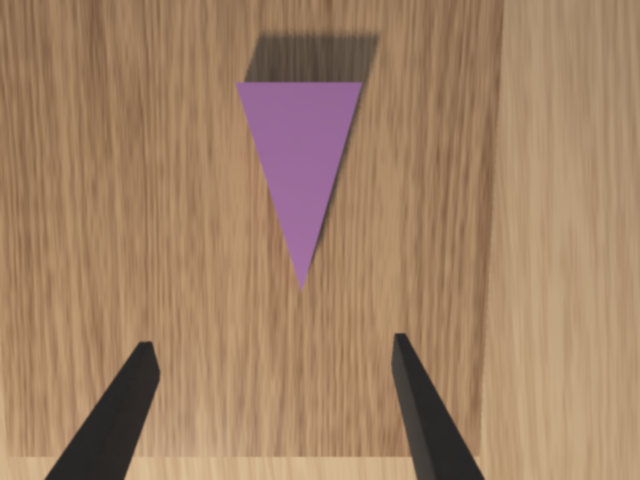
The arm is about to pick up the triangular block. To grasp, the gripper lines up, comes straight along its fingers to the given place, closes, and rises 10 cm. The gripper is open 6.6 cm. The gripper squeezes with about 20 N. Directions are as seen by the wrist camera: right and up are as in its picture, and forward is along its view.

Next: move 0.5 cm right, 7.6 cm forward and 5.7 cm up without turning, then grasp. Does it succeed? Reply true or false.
true
